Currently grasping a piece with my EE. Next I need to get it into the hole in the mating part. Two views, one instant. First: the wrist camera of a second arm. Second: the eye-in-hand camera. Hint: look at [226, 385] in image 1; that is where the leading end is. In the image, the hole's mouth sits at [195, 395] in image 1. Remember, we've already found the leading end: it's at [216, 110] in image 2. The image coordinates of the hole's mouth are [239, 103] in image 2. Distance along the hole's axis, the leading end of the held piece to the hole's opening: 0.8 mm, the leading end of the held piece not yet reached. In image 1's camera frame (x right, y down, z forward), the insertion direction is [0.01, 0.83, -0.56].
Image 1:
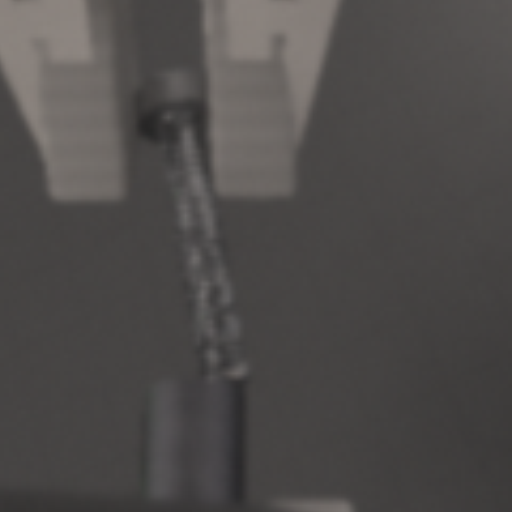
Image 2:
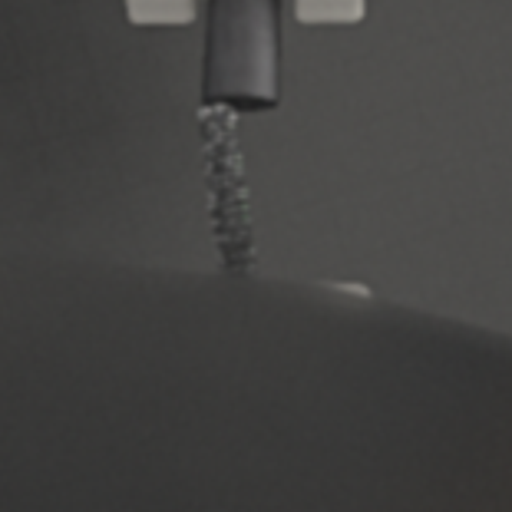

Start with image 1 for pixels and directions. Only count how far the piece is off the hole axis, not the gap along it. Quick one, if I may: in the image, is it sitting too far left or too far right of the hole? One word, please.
right

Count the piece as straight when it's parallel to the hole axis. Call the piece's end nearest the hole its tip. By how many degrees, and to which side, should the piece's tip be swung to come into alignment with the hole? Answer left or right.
11 degrees, left

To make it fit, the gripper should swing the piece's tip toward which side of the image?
Left
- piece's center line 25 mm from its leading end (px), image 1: [179, 121]
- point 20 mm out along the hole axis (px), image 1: [202, 174]
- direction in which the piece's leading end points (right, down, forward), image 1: [0.20, 0.82, -0.54]
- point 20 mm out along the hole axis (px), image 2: [229, 307]
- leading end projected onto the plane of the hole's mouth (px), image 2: [216, 103]
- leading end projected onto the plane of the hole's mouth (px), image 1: [225, 395]

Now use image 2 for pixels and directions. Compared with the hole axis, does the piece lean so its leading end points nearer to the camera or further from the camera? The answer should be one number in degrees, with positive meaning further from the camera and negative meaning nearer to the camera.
2
